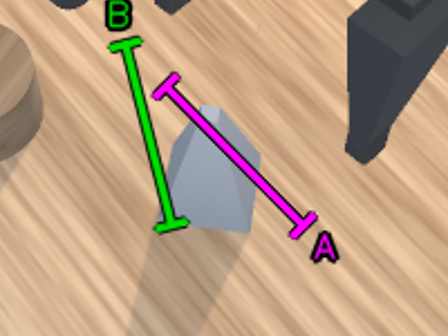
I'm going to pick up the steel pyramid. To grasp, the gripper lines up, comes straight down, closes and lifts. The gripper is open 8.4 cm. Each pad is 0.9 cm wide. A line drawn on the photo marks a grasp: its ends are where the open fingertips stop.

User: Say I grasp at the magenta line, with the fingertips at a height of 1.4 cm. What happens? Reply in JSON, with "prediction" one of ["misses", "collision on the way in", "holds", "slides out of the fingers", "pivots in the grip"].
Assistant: {"prediction": "slides out of the fingers"}
